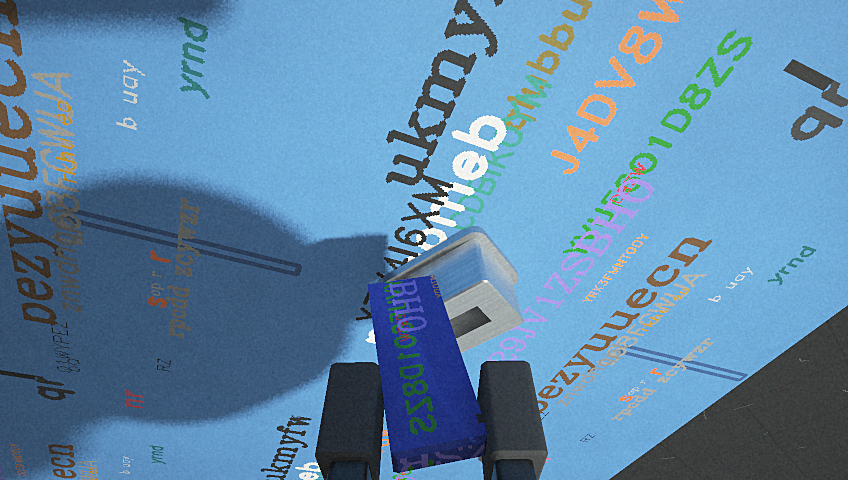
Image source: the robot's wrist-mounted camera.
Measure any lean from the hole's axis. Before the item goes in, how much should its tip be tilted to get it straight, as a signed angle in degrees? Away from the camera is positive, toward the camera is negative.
-5°
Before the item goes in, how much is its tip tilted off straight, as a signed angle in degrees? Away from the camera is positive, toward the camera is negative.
+5°
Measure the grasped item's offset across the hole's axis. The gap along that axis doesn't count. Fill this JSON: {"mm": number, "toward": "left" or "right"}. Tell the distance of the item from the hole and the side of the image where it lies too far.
{"mm": 12.1, "toward": "left"}
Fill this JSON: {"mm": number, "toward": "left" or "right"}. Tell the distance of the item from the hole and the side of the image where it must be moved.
{"mm": 12.1, "toward": "right"}
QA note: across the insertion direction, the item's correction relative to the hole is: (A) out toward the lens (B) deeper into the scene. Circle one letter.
B
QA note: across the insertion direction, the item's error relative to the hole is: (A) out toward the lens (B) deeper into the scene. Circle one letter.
A
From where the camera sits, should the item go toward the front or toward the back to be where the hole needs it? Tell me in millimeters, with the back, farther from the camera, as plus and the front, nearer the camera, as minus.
+19.5 mm
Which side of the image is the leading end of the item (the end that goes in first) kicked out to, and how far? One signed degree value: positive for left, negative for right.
8°
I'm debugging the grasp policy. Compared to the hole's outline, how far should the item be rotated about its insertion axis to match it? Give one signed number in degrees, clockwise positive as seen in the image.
-35°
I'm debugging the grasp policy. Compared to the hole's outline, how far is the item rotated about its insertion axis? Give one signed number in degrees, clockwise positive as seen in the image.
35°
